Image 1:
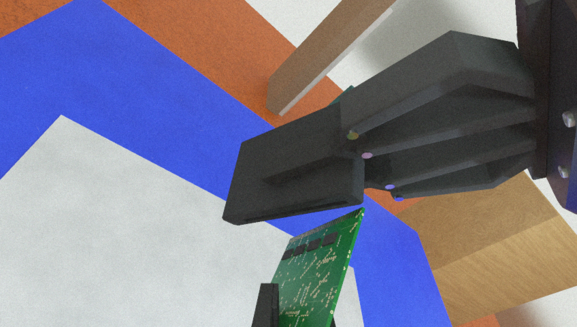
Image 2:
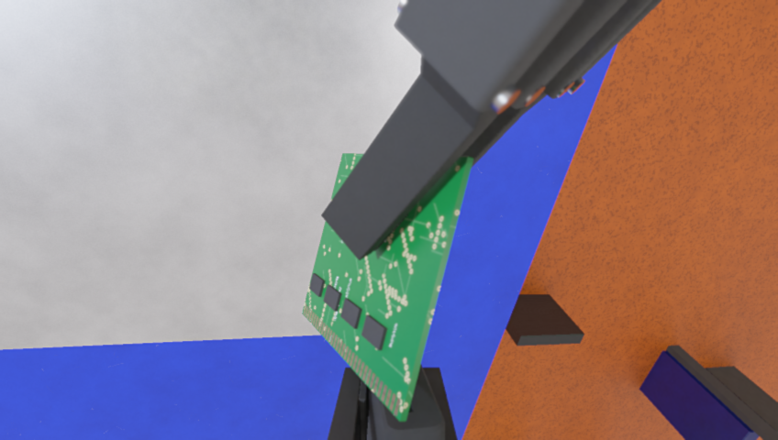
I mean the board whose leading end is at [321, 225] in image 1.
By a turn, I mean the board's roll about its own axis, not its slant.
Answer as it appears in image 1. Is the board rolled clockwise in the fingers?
Yes
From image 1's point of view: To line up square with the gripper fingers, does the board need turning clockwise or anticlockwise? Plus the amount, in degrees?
Anticlockwise, 31°
